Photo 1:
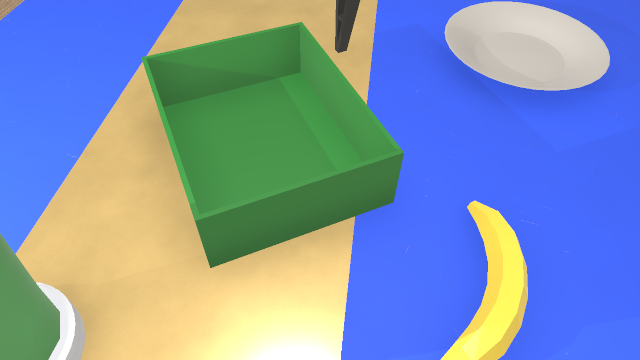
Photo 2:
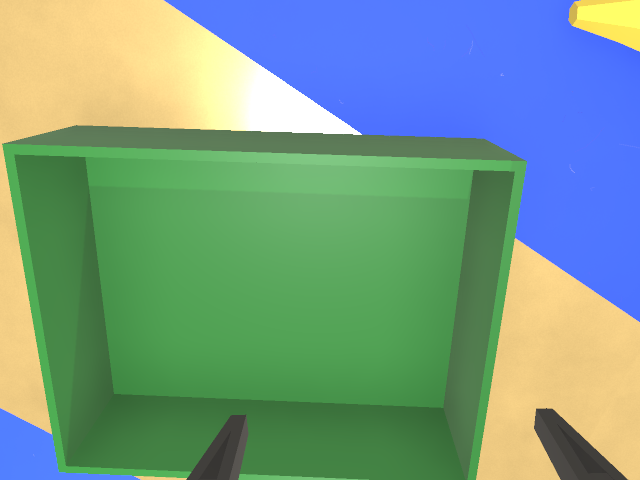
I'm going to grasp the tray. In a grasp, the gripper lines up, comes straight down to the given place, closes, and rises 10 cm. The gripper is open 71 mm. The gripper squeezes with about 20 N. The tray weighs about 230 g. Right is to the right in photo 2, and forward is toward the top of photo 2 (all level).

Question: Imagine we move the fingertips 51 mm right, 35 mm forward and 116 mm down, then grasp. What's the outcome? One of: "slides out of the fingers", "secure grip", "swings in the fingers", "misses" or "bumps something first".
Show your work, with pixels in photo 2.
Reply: Open fingertips: [403, 183] and [568, 176]
Their height above the table: 32 mm
Way in: clear.
The fingers overlap it by 25 mm from their tips.
Width at the pads: 3 mm
Once gripped, the pads press on it head-on.
Weight: about 230 g
Center of mass: [274, 296], 117 mm horizontally from the middle of where it's gripped
The pads can hold that.
Answer: secure grip

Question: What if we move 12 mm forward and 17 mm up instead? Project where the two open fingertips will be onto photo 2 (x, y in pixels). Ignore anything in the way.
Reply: [232, 431] and [572, 424]

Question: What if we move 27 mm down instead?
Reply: [261, 365] and [502, 359]

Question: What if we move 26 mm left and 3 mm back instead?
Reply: [147, 431] and [428, 426]

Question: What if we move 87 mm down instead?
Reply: [281, 283] and [456, 277]

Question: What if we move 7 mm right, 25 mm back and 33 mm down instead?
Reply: [287, 422] and [508, 417]

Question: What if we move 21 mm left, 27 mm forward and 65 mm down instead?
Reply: [214, 239] and [416, 231]
